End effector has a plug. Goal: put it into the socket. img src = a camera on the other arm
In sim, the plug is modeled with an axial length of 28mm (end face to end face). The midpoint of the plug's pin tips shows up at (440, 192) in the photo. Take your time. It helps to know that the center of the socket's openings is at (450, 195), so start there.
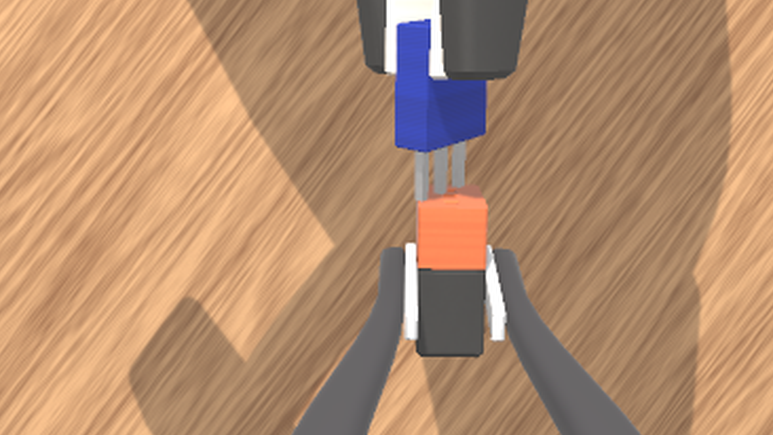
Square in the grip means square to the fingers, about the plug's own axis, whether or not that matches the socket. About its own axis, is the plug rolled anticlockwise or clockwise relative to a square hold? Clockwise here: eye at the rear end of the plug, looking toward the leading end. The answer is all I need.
anticlockwise

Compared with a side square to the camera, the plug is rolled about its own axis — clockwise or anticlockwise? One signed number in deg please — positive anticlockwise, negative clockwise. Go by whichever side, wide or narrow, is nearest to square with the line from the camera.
-35.4

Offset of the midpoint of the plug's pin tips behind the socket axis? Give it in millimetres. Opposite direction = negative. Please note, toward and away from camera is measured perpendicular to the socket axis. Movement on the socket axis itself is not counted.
-1.0

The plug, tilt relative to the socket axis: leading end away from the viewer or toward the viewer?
away

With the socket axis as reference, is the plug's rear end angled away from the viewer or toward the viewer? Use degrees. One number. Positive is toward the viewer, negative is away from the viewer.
5.8

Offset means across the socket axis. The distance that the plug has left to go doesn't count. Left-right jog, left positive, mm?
-1.6 mm

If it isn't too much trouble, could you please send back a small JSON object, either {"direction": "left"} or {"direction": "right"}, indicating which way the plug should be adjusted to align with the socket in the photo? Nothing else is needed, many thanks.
{"direction": "right"}

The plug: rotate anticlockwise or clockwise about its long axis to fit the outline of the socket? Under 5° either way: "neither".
anticlockwise
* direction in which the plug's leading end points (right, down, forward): [-0.01, 0.96, 0.29]
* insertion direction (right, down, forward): [-0.01, 0.98, 0.19]

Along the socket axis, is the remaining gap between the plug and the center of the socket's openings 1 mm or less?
yes
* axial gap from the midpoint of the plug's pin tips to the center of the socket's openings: 0.7 mm
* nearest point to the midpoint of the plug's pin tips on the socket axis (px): (450, 191)
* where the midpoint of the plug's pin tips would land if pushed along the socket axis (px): (440, 196)
